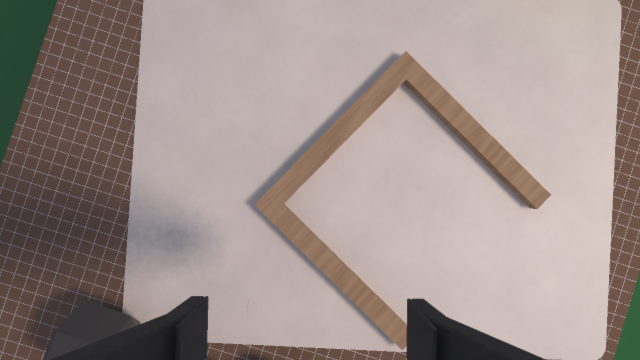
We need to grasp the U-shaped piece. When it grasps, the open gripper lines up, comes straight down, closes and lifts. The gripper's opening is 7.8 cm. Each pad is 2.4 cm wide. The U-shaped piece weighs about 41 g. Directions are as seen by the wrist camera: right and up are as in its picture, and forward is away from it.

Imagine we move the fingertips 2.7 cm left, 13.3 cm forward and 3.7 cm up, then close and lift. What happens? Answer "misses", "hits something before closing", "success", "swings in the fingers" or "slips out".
success

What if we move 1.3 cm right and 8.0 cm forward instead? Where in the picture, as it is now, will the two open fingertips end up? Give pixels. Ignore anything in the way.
[269, 273] and [396, 275]

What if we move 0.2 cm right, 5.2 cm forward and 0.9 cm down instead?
[242, 304] and [387, 305]

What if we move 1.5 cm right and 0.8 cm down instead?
[246, 346] and [444, 348]

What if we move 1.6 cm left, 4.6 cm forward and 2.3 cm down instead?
[204, 333] and [354, 335]

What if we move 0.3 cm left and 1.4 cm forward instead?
[211, 313] and [392, 315]

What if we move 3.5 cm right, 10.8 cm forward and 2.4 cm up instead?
[307, 227] and [419, 229]

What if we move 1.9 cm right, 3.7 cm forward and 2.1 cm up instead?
[269, 252] and [426, 254]
